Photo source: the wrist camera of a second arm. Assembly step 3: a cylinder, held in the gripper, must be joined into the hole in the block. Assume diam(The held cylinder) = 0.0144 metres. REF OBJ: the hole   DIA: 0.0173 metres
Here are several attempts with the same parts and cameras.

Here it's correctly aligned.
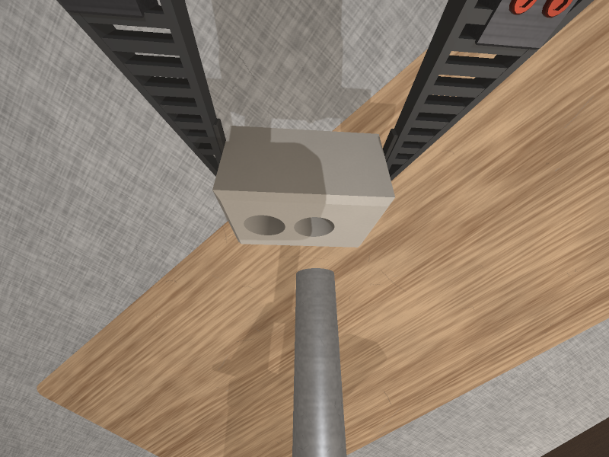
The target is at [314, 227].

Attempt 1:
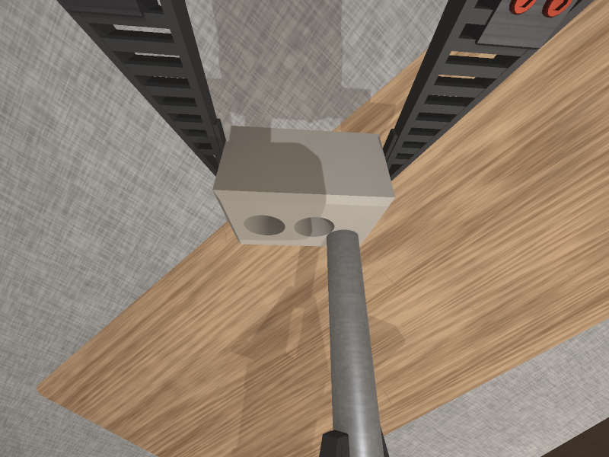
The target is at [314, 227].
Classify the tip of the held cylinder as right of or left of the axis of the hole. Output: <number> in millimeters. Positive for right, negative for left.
12

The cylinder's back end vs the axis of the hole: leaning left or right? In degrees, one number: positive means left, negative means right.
1

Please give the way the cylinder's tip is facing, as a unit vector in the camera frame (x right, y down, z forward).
[0.02, -0.87, 0.49]

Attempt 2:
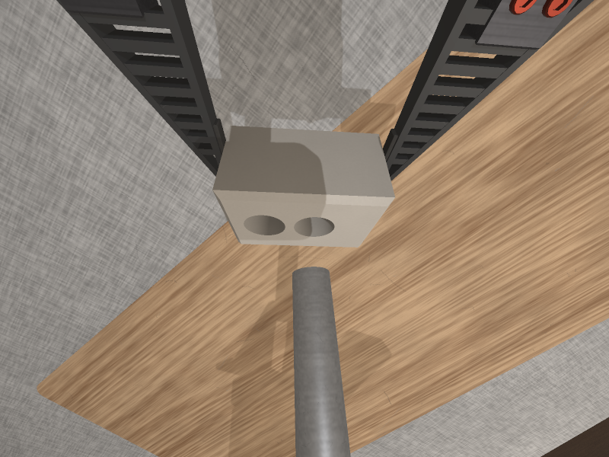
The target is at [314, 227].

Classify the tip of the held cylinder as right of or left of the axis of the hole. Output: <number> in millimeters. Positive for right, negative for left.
-2

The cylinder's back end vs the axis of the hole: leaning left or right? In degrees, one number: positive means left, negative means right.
-3

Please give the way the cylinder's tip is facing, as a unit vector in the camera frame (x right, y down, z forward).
[-0.05, -0.85, 0.52]
